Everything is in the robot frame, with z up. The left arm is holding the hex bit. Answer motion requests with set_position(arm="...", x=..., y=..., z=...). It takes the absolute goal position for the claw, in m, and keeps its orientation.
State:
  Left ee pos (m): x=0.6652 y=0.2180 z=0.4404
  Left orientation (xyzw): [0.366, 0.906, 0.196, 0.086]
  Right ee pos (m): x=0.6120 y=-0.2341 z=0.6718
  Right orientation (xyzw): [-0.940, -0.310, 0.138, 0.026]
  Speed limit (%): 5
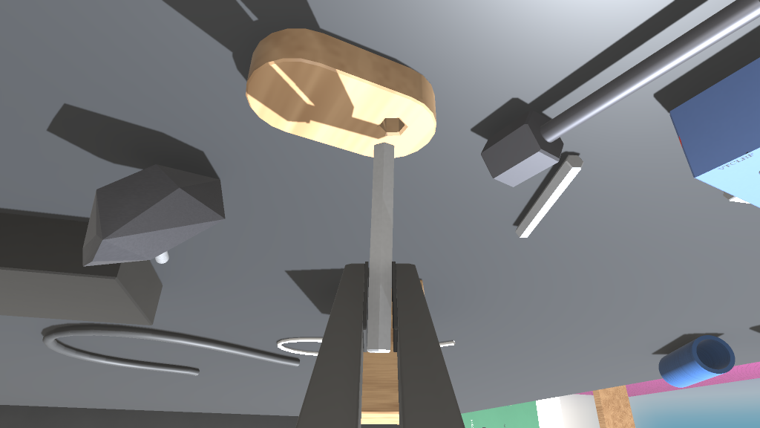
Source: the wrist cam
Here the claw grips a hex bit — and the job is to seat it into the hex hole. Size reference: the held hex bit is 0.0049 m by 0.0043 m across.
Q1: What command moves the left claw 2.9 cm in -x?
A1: set_position(arm="left", x=0.6362, y=0.2180, z=0.4404)

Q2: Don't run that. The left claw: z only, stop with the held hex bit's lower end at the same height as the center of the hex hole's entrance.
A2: set_position(arm="left", x=0.6652, y=0.2180, z=0.4371)
